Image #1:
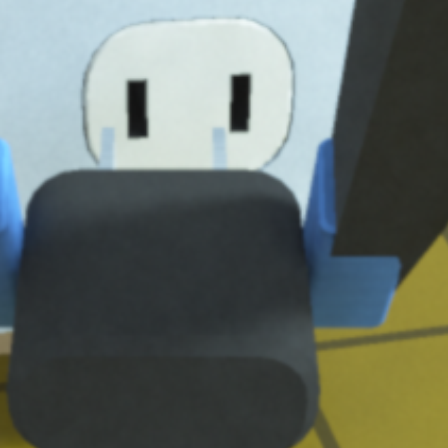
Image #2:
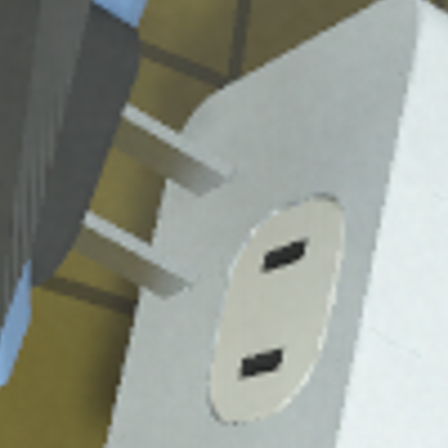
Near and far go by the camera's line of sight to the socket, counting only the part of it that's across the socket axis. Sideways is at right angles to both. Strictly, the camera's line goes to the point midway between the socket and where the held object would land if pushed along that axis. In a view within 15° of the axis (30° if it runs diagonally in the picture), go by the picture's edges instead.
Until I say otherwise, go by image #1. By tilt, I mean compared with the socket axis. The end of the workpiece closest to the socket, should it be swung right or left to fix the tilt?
It should be swung left.
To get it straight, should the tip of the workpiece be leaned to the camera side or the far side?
Lean it 2° to the far side.
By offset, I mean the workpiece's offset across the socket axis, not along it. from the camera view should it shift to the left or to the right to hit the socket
to the right
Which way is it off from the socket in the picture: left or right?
Left
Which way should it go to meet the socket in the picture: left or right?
Right
